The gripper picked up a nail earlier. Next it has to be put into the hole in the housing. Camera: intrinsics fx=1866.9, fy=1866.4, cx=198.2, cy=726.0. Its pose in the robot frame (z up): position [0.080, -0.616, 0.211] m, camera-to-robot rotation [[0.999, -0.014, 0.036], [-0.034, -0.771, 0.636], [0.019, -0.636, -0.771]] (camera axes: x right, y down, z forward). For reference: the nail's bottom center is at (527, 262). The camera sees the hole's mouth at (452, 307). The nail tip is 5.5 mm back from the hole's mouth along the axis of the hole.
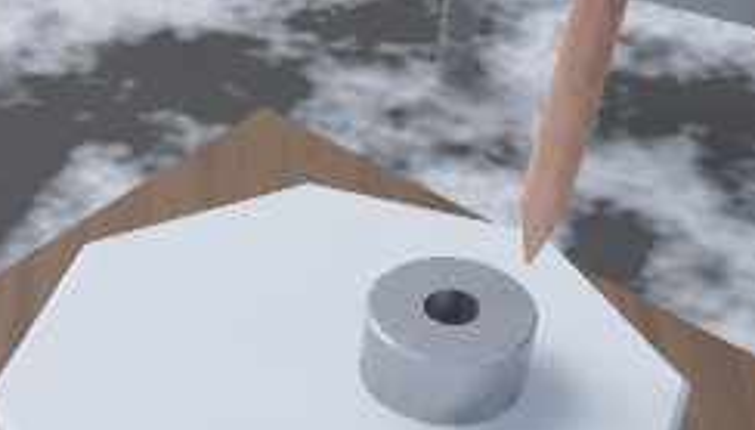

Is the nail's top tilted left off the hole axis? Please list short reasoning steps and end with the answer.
Bottom at (527, 262)
30 mm back along its center line: (590, 38)
If it were straight, that would be at (571, 31)
The difference has a component of 19.6 px right
At about 9.41 px/mm, that's 19.6 / 9.41 = 2.1 mm
Its top leans asin(2.1 / 30) = 4° that way, so its bottom points left
=> No
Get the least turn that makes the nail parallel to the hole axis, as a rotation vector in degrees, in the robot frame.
[-3, -3, 0]
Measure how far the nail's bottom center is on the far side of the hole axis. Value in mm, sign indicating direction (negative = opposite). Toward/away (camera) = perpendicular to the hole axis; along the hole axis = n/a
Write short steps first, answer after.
Bottom at (527, 262), hole at (452, 307)
Gap along the axis ≈ 5.5 mm
Pushed straight in, it lands at (520, 299)
Its miss has a component of 17.3 px away from the camera
Scale that way ≈ 5.09 px/mm
Offset = 17.3 / 5.09 = 3.4 mm
=> +3.4
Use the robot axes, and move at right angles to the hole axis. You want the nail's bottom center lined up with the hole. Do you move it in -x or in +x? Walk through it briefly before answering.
Move right ≈ -8.0 mm, along [0.97, -0.23, 0.00]
Move away from the camera ≈ -3.4 mm, along [0.23, 0.97, 0.00]
x: -8.0 × 0.97 + -3.4 × 0.23 = -8.5 mm
=> -x
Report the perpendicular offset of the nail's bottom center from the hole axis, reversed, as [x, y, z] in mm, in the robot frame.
[-8.6, -1.4, 0.0]
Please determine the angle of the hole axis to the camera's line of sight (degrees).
53
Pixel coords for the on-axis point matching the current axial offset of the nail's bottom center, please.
(457, 269)
